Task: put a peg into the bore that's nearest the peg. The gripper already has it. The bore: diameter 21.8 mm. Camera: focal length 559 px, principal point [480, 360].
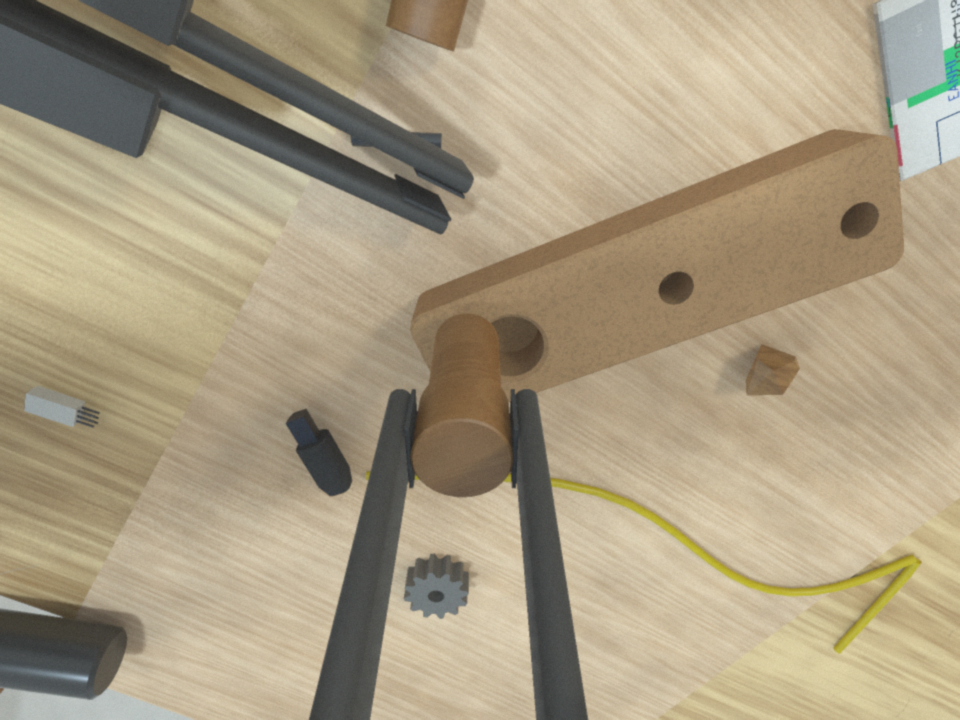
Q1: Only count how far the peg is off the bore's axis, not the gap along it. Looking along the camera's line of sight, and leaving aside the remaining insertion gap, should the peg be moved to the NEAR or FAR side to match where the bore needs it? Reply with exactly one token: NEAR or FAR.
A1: FAR
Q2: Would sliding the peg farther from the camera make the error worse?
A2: No
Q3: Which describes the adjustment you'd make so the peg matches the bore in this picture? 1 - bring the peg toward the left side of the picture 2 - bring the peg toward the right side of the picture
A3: 2
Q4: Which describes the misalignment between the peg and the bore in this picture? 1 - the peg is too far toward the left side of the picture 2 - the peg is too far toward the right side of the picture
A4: 1
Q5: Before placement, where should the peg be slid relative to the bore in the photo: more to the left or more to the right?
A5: It should be slid more to the right.
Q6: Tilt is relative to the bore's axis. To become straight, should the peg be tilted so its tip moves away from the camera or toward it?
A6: It should be tilted so its tip moves away from the camera.
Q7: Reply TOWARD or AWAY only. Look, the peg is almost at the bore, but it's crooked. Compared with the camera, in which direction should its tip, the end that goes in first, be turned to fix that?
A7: AWAY
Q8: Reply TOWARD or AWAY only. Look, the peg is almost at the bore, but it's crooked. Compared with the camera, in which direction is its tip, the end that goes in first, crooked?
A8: TOWARD
